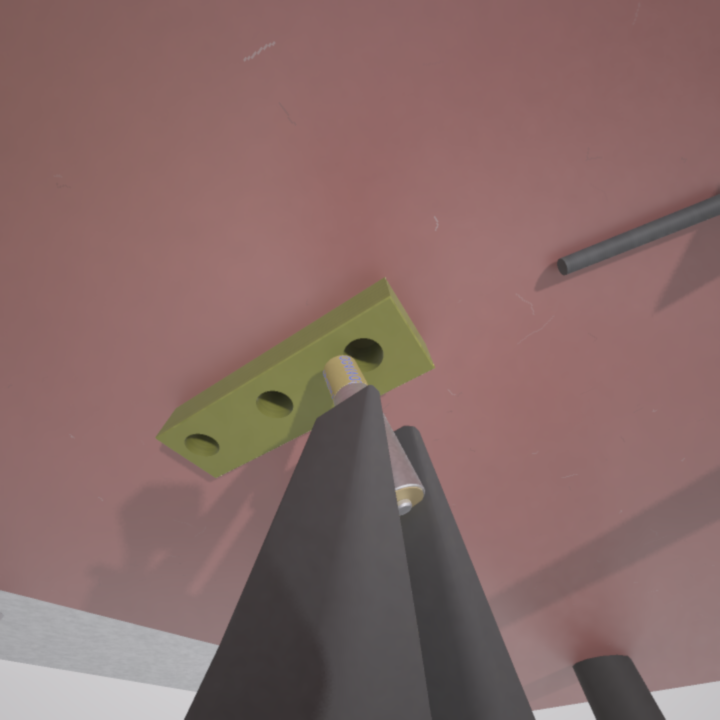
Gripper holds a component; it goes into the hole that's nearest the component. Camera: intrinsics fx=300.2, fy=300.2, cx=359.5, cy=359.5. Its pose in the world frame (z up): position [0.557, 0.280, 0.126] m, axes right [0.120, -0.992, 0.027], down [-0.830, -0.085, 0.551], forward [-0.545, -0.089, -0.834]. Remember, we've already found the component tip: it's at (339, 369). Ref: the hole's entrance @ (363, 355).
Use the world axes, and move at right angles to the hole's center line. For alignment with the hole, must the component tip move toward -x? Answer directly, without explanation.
No
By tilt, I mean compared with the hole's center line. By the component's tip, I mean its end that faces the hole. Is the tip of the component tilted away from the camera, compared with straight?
No
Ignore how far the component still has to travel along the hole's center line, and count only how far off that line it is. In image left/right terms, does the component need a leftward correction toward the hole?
No
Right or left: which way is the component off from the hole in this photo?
It's off to the left.
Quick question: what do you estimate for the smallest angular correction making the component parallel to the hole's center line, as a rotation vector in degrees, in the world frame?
[-17, 0, 0]
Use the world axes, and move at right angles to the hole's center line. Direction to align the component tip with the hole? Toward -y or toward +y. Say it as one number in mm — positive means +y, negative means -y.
-7.0
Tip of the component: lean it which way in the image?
Right
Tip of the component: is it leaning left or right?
Left.
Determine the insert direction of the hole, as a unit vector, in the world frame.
[0.00, 0.00, -1.00]
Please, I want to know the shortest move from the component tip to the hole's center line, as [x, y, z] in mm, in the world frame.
[2.0, -7.0, 0.0]
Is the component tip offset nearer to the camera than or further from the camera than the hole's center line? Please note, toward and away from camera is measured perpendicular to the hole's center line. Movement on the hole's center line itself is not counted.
Further
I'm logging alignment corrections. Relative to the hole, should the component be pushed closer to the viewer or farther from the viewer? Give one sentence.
It should be pushed closer to the viewer.
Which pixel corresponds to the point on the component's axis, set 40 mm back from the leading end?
(392, 485)
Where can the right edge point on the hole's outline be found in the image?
(383, 355)
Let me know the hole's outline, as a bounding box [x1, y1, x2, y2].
[342, 338, 383, 372]
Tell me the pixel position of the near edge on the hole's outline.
(363, 337)
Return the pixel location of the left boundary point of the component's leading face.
(323, 372)
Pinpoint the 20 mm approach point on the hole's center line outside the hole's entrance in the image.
(366, 397)
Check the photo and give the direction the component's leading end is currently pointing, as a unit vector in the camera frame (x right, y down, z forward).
[-0.31, -0.55, 0.78]
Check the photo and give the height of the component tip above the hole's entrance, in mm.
5.6 mm
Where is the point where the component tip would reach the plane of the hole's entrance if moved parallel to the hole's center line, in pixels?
(340, 359)
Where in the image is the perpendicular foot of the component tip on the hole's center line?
(363, 365)
